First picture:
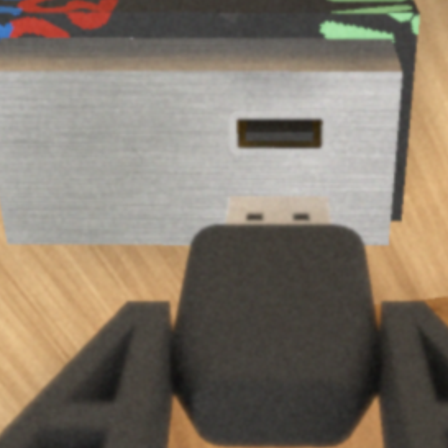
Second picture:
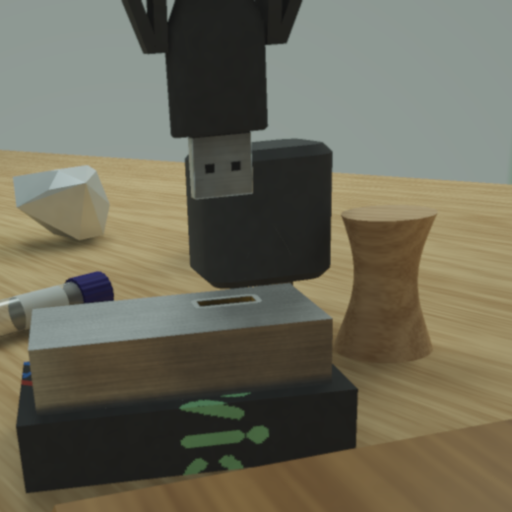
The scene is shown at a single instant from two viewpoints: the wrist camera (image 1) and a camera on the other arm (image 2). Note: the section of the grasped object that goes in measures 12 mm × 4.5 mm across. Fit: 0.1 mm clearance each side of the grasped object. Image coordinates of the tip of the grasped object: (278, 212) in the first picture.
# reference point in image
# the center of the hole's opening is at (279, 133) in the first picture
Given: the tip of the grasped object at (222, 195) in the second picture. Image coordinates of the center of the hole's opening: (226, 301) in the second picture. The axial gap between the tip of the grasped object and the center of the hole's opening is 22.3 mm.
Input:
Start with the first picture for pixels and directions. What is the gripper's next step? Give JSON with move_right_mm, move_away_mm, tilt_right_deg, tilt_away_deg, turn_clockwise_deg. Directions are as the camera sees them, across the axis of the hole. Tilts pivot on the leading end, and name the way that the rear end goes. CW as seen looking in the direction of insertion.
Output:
{"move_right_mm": 0.1, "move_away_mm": 0.1, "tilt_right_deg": 0, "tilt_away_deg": 4, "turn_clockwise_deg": 0}
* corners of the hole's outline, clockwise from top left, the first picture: (236, 118), (323, 118), (322, 148), (237, 148)
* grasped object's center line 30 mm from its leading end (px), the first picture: (275, 361)
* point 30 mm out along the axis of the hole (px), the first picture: (279, 246)
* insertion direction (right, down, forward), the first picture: [0.01, -0.51, 0.86]
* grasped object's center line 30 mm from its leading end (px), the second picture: (213, 35)
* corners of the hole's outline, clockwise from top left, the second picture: (196, 301), (251, 295), (256, 301), (199, 307)
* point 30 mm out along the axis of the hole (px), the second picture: (221, 156)
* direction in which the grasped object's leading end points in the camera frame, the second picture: [0.09, 0.95, 0.31]
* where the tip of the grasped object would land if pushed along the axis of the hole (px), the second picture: (225, 301)
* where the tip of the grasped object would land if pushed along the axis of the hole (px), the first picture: (278, 132)

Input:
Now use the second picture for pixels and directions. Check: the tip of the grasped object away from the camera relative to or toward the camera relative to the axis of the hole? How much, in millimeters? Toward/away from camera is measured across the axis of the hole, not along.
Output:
away, 0.1 mm

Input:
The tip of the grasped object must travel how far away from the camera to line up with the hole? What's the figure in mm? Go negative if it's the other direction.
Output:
-0.1
